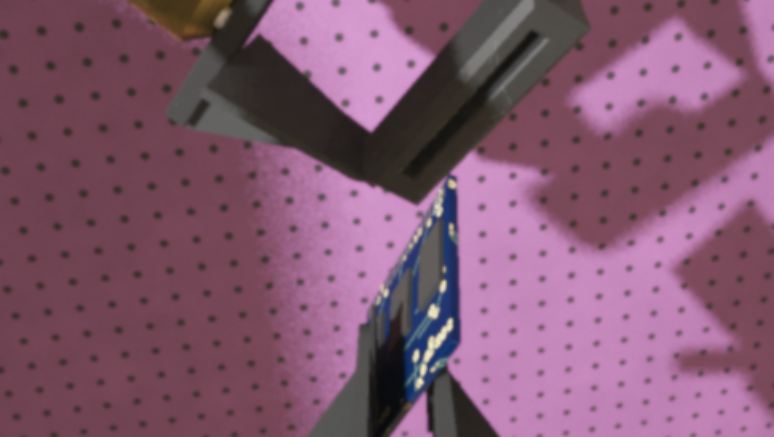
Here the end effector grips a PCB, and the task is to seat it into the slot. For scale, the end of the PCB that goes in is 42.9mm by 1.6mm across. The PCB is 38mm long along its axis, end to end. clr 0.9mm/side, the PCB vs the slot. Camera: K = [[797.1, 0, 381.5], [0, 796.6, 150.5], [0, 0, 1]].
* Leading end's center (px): (408, 247)
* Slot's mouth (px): (467, 111)
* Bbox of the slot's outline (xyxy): [399, 31, 545, 180]
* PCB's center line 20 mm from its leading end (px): (405, 327)
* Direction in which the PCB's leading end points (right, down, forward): [0.06, -0.64, 0.77]
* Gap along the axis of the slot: 22.6 mm
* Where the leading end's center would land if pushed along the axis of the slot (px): (406, 172)
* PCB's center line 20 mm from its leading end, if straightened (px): (411, 328)
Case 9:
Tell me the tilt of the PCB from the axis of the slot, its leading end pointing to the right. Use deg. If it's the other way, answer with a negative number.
3.1
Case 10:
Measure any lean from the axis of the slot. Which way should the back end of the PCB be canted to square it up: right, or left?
It should be canted right.
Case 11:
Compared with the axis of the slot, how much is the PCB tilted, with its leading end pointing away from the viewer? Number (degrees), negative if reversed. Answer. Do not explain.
0.8
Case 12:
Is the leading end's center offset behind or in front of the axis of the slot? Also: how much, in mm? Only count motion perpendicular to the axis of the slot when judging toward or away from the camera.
15.7 mm behind
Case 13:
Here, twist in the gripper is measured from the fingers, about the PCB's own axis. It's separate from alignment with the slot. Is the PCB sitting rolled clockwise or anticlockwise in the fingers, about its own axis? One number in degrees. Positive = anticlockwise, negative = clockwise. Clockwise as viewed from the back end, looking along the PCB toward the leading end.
-22.5
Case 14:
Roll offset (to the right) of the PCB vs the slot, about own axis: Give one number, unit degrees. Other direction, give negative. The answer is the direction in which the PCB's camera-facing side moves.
-12.9
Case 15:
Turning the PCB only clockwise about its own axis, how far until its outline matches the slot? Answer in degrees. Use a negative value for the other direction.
12.9
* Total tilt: 3.2°
